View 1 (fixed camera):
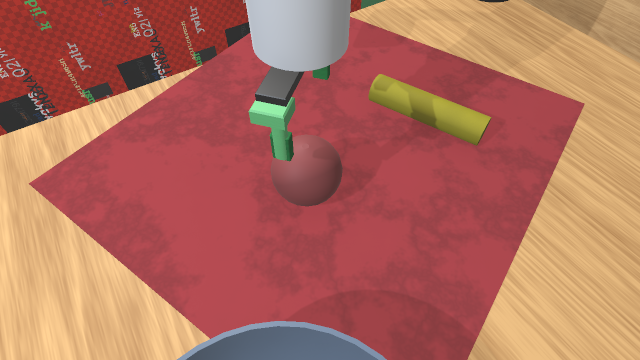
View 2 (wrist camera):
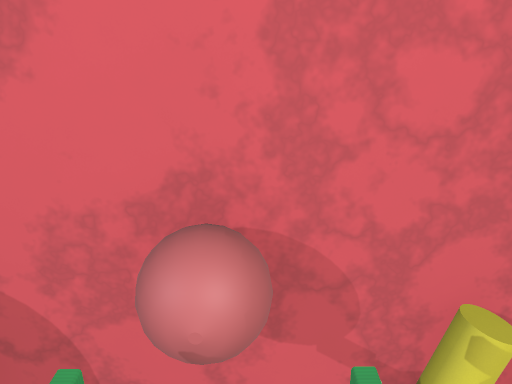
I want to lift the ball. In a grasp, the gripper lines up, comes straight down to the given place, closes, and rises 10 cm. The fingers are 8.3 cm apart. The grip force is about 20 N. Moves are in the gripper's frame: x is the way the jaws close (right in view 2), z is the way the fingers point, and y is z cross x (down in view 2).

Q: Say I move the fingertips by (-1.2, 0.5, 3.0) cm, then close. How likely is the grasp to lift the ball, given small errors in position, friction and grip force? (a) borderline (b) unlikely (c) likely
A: b

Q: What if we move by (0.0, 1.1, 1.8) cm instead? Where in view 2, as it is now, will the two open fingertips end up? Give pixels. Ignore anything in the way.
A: (110, 367) and (336, 365)

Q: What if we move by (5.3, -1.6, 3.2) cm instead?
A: (253, 281) and (474, 279)
